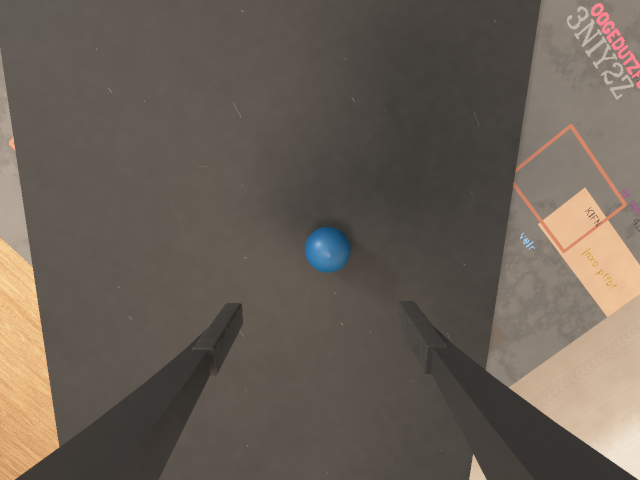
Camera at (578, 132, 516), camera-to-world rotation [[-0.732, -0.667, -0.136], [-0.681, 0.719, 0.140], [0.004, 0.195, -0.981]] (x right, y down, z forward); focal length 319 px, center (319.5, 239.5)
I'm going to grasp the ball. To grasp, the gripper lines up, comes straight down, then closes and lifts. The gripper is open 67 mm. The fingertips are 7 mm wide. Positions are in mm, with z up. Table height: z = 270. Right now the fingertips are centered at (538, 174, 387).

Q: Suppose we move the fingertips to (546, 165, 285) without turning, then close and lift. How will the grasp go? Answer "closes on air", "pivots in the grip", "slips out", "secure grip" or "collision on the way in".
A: secure grip
